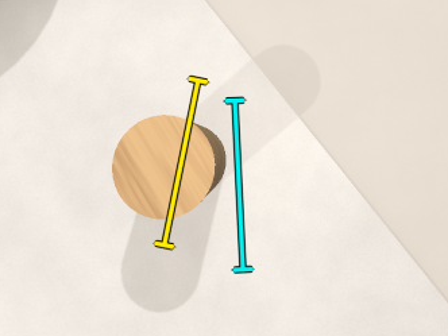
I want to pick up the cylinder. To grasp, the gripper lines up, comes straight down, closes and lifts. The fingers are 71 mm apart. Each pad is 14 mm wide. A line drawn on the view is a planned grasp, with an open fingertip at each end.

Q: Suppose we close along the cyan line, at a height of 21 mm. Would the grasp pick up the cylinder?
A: No
